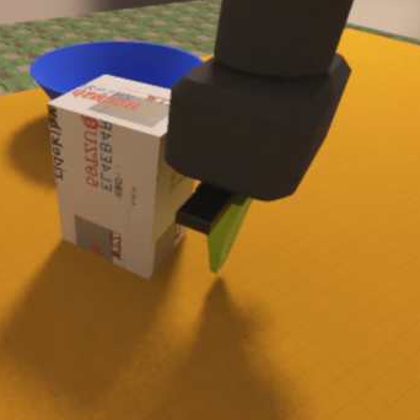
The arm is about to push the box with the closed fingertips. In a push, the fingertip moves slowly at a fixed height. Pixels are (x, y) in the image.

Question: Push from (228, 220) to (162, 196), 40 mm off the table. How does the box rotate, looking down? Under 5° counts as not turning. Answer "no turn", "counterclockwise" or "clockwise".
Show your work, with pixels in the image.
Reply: In the image, it goes mostly left.
The center of mass is at (126, 176). Projected to the push's height, it's at (126, 182).
The push's line passes through the center of mass.
Pushing left, through the center of mass, slides it with almost no turn.
Answer: no turn
